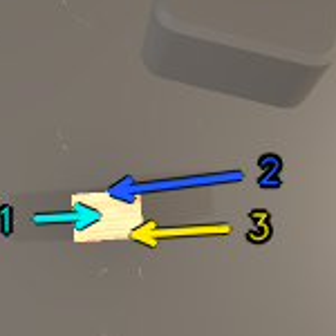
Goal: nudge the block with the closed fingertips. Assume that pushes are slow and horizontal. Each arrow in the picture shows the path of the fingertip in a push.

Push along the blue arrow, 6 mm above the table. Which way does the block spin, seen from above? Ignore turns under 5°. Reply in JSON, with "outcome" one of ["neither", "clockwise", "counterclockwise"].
{"outcome": "counterclockwise"}

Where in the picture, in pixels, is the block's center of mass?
[106, 215]

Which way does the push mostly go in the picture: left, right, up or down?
left
